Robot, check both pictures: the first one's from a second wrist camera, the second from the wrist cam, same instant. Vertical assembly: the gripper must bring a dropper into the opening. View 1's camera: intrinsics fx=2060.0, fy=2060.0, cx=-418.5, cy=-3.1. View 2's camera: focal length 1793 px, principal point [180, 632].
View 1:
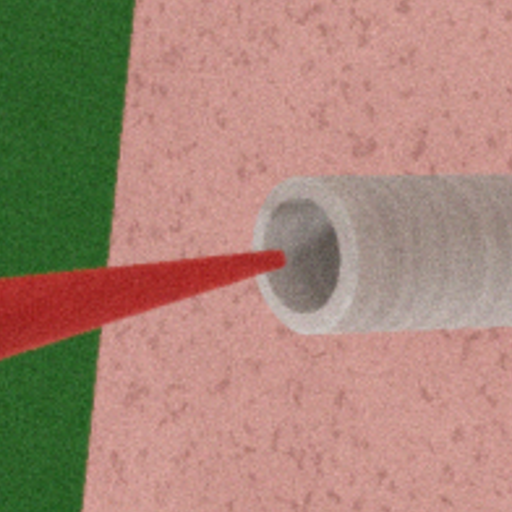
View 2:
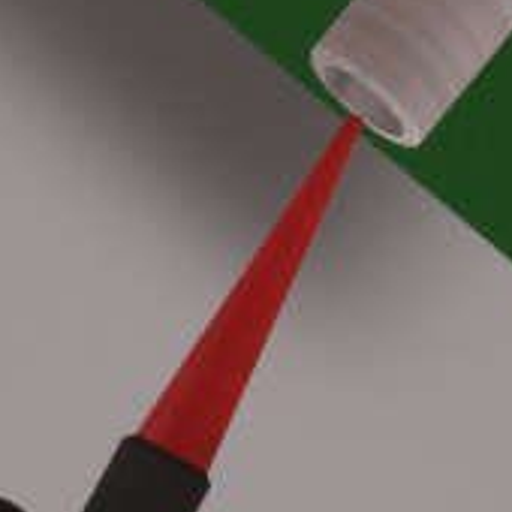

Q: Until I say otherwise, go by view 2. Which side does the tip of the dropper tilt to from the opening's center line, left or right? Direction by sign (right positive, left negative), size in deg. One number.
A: -11

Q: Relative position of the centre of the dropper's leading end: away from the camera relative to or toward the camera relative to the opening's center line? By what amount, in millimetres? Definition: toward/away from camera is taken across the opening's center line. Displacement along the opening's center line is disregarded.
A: Away, 0.9 mm

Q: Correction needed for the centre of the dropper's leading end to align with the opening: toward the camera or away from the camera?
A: Toward

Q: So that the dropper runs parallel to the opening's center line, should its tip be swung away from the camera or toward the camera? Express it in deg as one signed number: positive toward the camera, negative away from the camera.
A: -3

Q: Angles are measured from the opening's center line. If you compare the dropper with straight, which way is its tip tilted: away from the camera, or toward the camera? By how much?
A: Toward the camera, 3 degrees
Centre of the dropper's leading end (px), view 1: [280, 258]
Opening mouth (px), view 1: [300, 255]
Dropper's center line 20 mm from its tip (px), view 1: [65, 304]
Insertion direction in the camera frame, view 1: [0.94, 0.02, 0.34]
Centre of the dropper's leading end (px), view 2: [357, 116]
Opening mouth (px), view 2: [362, 100]
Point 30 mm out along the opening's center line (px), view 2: [156, 352]
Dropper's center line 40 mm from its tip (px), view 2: [149, 494]
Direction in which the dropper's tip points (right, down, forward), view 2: [0.49, -0.87, -0.10]
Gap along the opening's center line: 1.2 mm
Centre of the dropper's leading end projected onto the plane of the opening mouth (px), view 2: [365, 106]
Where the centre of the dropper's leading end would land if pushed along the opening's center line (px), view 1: [292, 257]
